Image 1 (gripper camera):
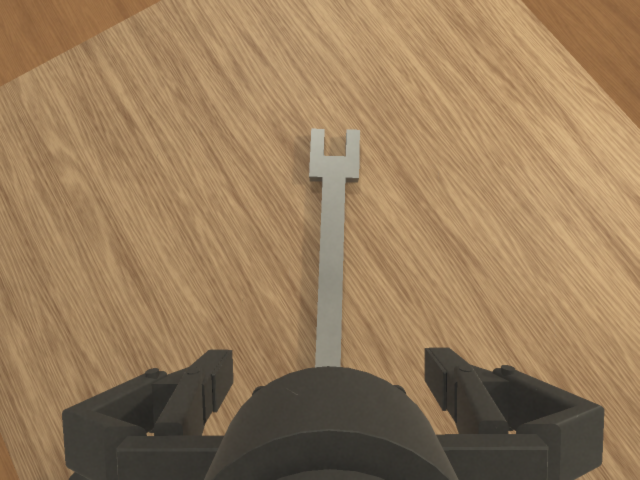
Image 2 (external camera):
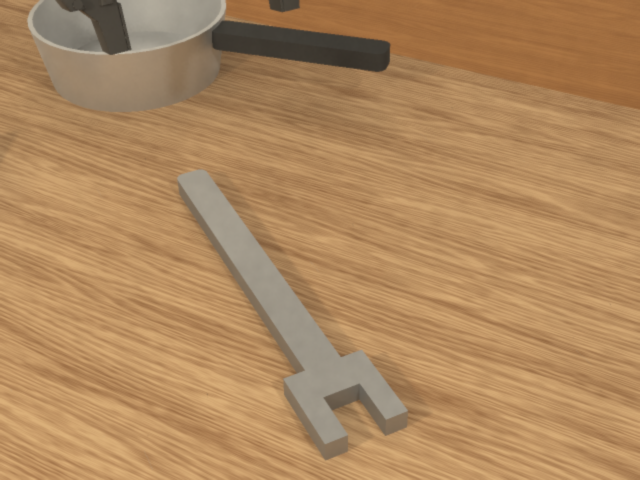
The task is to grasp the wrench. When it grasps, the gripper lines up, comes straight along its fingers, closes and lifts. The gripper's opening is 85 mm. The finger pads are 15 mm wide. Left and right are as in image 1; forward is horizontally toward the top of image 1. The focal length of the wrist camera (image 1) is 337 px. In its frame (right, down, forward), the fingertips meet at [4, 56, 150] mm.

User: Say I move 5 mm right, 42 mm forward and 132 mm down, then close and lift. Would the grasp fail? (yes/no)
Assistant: no

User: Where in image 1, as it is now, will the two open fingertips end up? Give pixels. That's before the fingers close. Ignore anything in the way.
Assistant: [284, 287] and [383, 286]

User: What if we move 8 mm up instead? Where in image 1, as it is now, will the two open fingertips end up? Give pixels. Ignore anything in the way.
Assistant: [228, 369] and [429, 367]

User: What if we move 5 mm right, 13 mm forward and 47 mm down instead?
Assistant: [264, 329] and [408, 327]

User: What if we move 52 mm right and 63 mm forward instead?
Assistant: [347, 227] and [526, 224]

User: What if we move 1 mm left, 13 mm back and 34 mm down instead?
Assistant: [247, 380] and [405, 379]

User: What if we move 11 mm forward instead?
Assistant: [234, 340] and [422, 338]

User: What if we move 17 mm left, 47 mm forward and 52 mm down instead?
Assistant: [232, 272] and [368, 270]
